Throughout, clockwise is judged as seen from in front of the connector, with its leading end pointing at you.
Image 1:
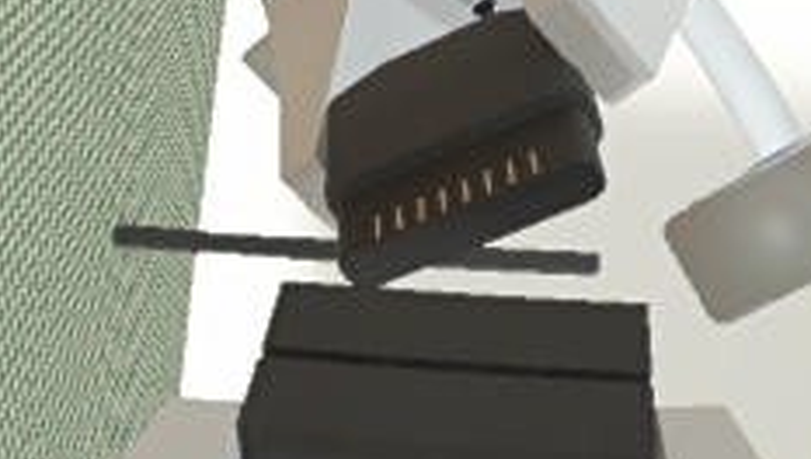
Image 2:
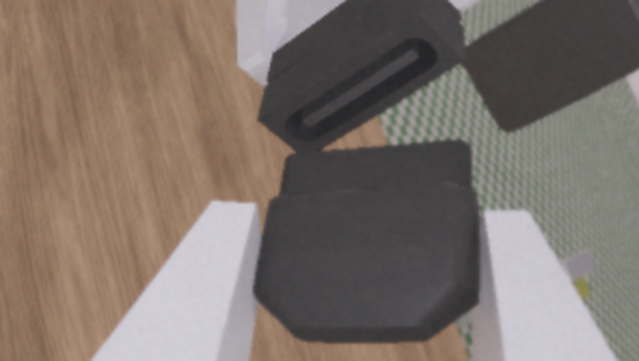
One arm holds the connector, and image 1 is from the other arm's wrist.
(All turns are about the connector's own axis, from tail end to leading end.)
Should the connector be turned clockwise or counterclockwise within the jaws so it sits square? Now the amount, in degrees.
15 degrees counterclockwise
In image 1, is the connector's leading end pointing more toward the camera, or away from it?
toward
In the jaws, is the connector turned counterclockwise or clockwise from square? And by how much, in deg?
15 degrees clockwise
